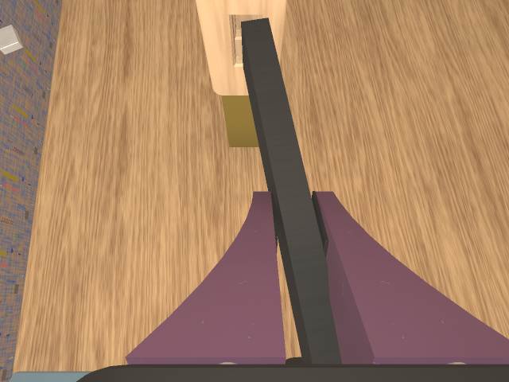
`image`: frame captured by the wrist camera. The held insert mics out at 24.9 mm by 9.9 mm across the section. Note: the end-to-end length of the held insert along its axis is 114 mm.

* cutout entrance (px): [246, 43]
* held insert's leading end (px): [254, 44]
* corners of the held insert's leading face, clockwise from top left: [240, 21], [268, 17], [265, 63], [242, 66]
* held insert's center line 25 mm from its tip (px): [266, 100]
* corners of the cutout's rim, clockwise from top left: [231, 16], [260, 16], [259, 65], [235, 65]
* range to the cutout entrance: 14.2 cm
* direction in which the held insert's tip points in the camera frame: [-0.18, -0.95, 0.26]
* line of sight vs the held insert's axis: 51 degrees
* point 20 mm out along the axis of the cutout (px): [246, 85]
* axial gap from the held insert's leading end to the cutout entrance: 3.0 mm
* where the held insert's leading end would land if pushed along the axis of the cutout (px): [254, 38]
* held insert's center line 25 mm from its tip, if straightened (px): [254, 99]
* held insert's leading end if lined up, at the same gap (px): [246, 49]
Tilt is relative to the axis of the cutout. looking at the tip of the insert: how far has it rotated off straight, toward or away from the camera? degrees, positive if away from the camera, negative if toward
-3°
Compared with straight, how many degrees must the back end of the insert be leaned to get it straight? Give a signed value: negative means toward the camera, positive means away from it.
-3°
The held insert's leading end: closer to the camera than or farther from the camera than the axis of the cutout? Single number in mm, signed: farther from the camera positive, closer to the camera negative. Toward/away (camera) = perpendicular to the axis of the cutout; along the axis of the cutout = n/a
-2.6
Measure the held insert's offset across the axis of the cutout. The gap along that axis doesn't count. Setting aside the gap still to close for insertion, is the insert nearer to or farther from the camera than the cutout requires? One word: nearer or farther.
nearer
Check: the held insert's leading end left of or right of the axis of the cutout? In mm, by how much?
3.1 mm right
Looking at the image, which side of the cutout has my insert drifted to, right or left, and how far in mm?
Right, 3.1 mm
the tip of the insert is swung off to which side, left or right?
left
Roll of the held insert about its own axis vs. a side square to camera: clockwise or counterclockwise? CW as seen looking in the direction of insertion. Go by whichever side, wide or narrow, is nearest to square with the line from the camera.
clockwise
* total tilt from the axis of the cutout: 11 degrees
